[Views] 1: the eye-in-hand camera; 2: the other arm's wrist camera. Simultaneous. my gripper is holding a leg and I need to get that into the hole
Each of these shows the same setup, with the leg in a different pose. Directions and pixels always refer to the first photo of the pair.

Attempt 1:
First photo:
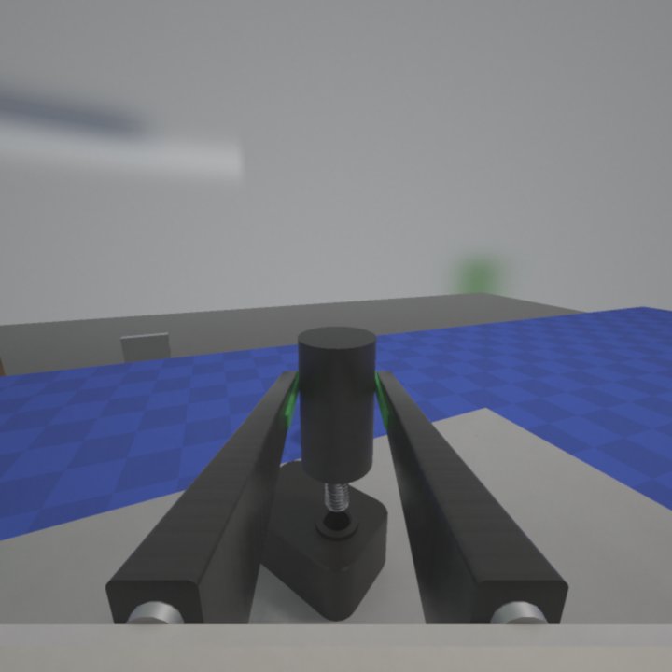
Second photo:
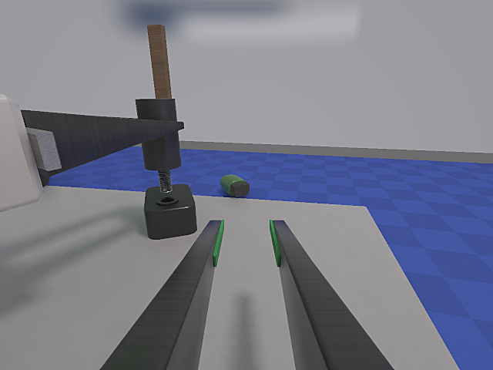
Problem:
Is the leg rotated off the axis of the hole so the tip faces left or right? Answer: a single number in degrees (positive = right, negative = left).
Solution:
0
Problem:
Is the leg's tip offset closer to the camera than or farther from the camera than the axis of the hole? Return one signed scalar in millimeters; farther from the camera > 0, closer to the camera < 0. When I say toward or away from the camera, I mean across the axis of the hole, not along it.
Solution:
0.0
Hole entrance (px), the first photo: [336, 518]
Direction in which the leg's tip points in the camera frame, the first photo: [0.00, 0.96, 0.27]

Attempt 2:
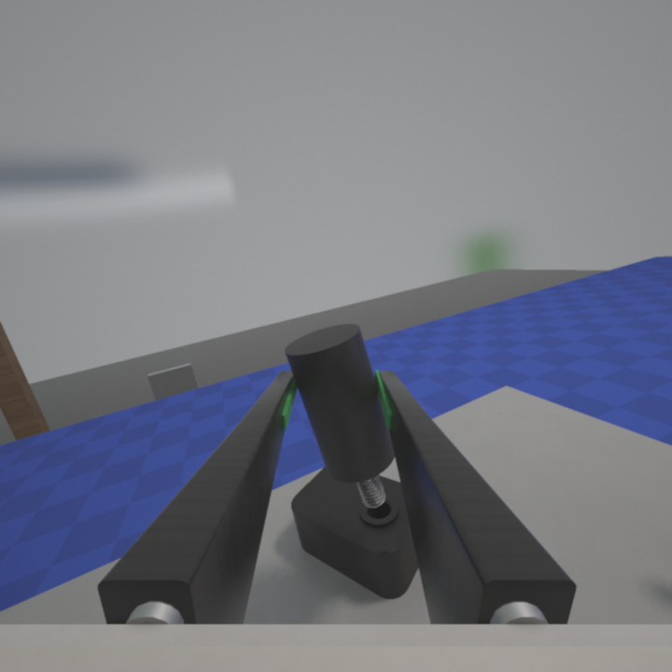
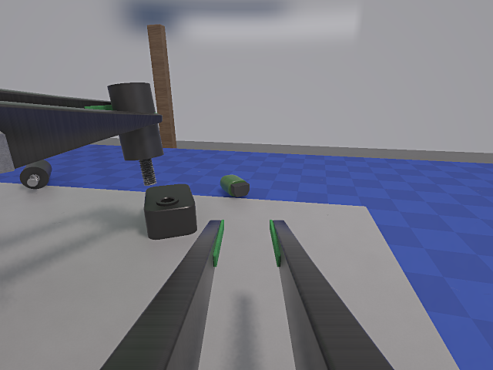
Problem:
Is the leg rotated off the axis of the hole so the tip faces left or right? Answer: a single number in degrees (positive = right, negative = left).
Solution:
7
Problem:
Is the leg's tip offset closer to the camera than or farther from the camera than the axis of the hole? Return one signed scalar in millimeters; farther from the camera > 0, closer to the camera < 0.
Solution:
-13.3
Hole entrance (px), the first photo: [378, 508]
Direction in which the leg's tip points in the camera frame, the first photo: [0.29, 0.92, 0.25]

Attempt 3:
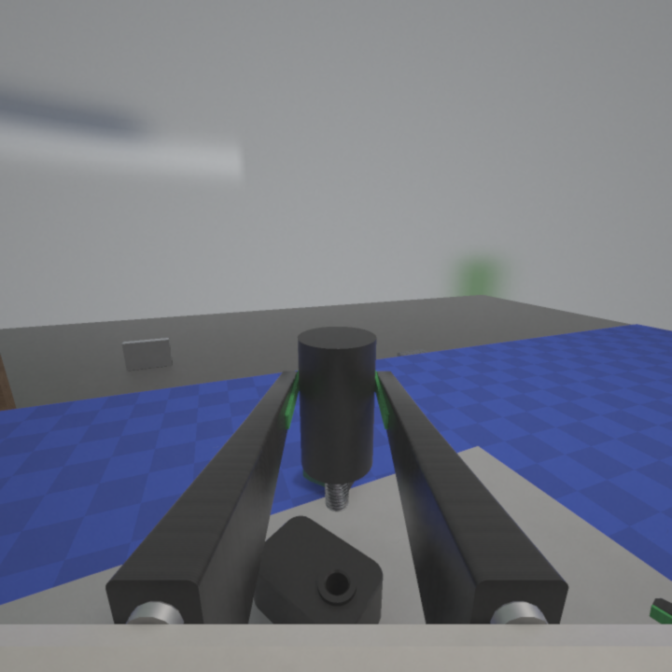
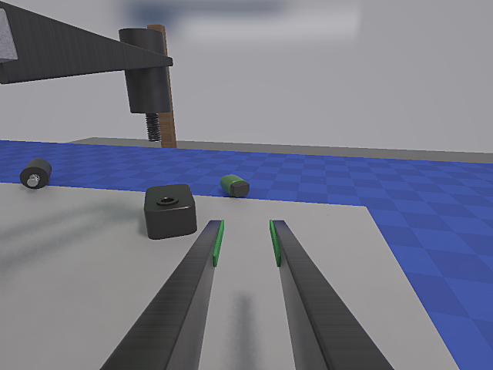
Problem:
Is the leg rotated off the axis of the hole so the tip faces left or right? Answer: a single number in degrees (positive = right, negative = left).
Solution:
0
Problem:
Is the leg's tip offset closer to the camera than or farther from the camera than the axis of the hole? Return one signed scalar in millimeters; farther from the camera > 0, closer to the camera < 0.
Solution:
-4.8
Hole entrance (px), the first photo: [337, 582]
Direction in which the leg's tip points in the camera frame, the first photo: [0.00, 0.96, 0.27]
